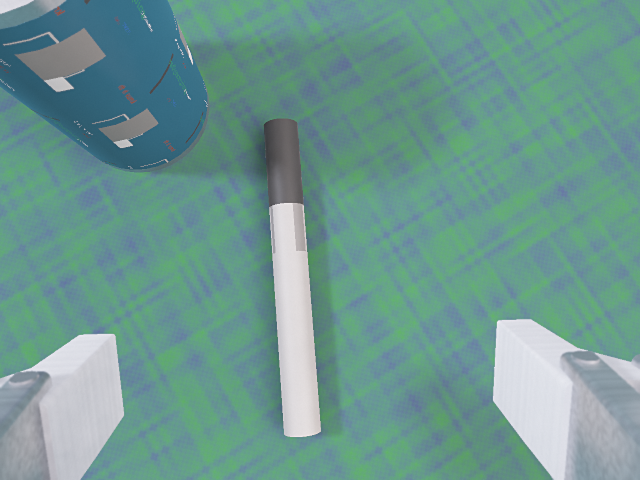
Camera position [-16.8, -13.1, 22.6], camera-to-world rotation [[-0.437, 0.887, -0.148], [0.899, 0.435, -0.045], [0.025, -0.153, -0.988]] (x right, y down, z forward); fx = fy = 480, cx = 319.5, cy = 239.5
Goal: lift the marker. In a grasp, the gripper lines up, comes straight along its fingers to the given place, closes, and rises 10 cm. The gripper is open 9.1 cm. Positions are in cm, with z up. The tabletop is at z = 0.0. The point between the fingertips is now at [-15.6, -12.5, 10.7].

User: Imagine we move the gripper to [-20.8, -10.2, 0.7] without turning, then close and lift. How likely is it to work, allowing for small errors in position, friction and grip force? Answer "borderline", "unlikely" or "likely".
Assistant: unlikely

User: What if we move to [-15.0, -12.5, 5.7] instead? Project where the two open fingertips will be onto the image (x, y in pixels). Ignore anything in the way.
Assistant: [165, 374] and [431, 364]

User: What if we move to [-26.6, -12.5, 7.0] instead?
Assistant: [316, 71] and [572, 66]

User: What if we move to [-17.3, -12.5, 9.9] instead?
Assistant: [159, 313] and [505, 301]

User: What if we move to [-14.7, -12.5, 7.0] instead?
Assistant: [149, 389] and [439, 378]
